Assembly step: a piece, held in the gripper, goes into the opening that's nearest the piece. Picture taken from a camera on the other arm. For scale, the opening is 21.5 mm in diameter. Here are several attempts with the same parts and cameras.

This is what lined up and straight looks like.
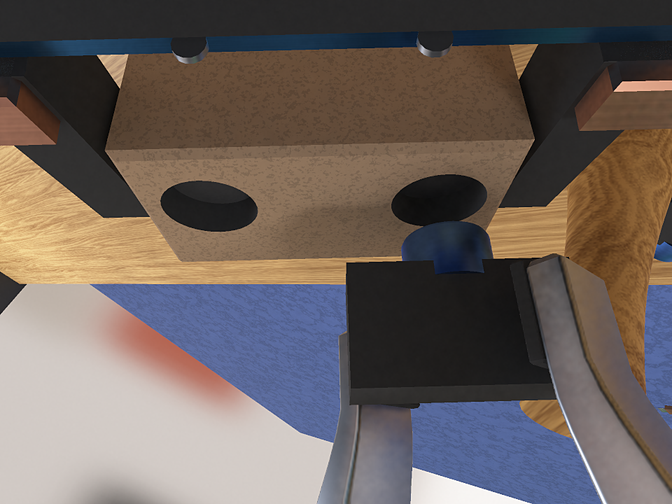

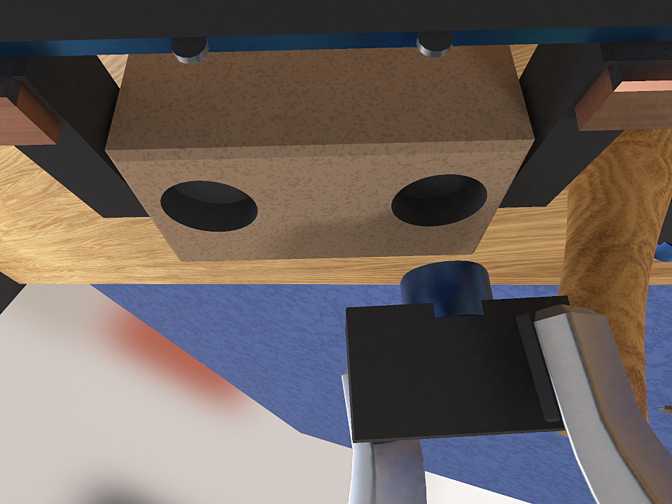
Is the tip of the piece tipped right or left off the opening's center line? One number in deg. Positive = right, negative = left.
-1

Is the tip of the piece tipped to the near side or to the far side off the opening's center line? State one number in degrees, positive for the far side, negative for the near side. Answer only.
-4

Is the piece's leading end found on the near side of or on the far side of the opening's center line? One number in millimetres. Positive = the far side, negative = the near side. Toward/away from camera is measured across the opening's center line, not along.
3.0

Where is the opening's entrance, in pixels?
(438,202)

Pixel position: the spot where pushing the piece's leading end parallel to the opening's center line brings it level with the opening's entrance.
(433,210)

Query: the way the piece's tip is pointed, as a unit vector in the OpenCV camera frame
[-0.05, -0.92, 0.40]

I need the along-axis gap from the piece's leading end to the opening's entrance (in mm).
16.9 mm

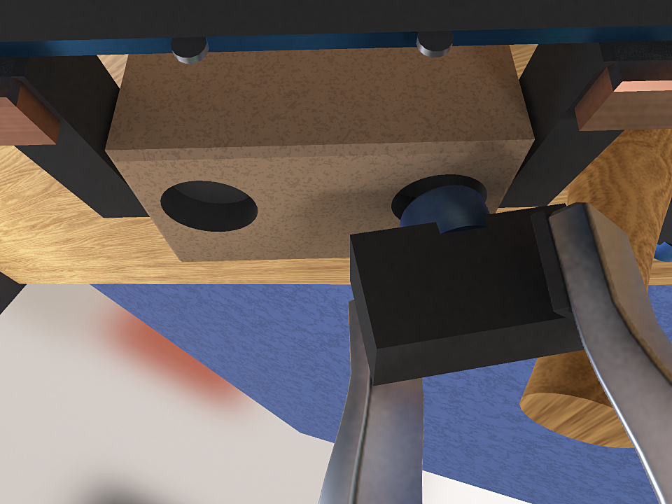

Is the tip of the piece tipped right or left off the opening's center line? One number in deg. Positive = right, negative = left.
-10

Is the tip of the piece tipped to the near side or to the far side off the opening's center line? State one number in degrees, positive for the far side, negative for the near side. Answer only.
7

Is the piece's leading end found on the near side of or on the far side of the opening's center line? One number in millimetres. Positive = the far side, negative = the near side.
-2.3

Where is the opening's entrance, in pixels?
(438,202)

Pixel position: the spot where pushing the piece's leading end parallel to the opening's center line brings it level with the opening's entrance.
(438,197)

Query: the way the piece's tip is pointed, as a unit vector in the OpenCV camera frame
[-0.16, -0.79, 0.59]

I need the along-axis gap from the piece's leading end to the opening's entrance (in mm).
4.5 mm

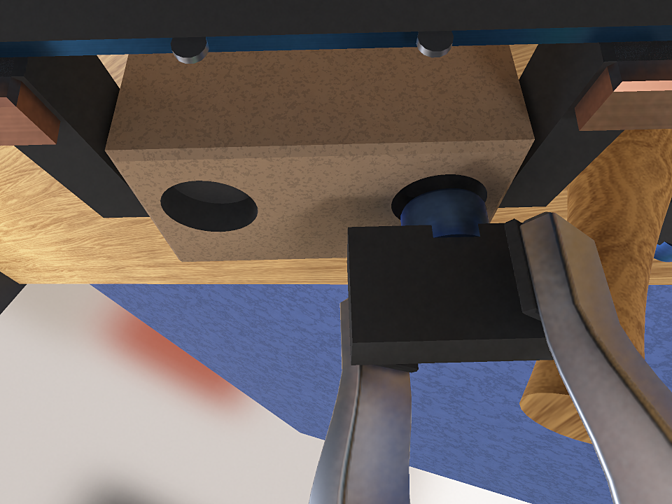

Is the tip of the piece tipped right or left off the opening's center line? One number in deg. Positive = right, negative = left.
0

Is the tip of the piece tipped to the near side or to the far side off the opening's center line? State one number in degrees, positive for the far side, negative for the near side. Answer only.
0

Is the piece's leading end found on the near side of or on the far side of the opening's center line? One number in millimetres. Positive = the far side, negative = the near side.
0.4

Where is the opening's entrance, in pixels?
(438,202)

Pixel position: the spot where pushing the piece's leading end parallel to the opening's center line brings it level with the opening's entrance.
(440,203)

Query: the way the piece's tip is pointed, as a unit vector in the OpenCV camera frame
[-0.02, -0.89, 0.46]

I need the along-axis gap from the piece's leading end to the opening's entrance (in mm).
2.1 mm

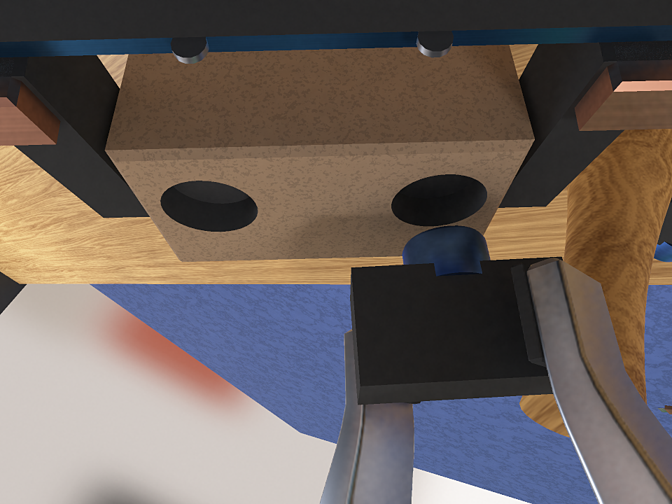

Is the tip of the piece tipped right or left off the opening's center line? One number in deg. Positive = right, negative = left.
-2

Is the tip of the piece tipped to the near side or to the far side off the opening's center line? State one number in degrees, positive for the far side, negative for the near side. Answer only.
1

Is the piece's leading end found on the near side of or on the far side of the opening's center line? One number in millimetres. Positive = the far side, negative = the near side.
4.9

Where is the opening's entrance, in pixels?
(438,202)

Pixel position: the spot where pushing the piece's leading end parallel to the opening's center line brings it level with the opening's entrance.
(438,213)

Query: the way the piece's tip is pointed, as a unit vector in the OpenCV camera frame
[-0.05, -0.87, 0.48]

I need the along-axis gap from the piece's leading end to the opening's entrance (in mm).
8.7 mm
